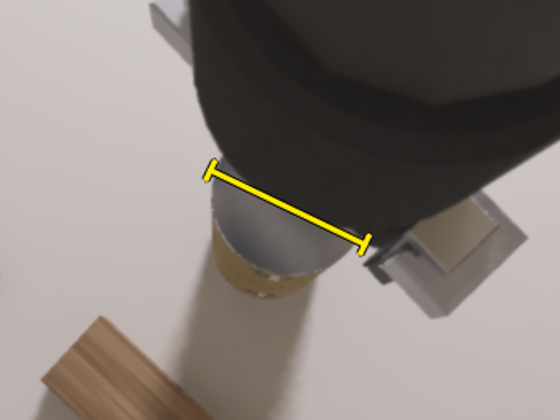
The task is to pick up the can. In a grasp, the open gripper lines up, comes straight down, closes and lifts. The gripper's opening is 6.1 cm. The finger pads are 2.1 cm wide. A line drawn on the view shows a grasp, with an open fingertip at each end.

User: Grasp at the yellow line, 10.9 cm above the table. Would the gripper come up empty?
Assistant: No
